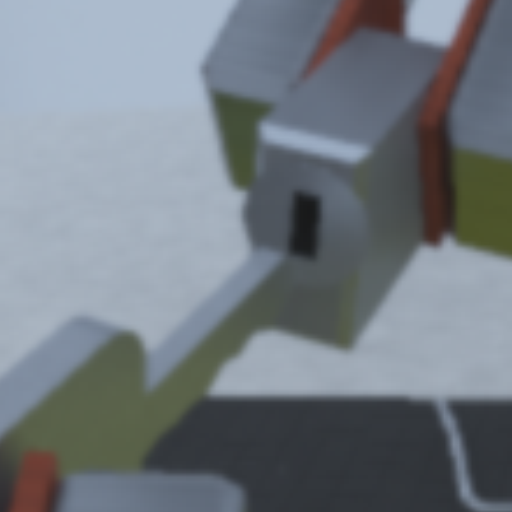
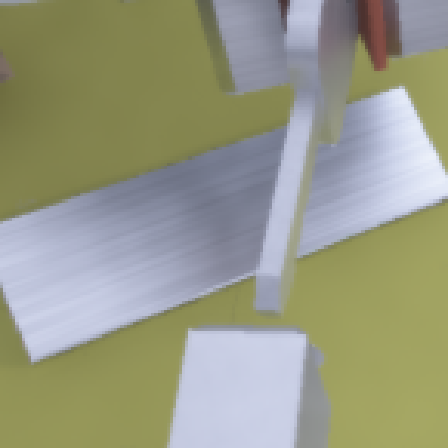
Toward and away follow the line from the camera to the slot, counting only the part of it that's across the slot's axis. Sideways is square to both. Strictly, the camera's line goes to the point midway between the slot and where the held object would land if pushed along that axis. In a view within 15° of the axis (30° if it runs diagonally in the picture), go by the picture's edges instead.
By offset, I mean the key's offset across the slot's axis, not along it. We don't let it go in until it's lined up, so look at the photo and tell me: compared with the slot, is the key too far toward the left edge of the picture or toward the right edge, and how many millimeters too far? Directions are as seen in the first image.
Toward the right edge, 1 mm
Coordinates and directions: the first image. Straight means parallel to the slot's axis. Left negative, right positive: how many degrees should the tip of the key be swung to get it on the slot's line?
-3°
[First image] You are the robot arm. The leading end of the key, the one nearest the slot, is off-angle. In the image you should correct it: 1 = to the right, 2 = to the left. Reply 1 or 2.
2
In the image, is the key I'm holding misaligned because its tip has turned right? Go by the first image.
Yes
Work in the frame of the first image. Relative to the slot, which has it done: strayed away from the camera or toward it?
away
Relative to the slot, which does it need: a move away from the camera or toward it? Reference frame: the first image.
toward
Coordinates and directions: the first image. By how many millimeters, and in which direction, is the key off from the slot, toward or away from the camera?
1 mm away from the camera
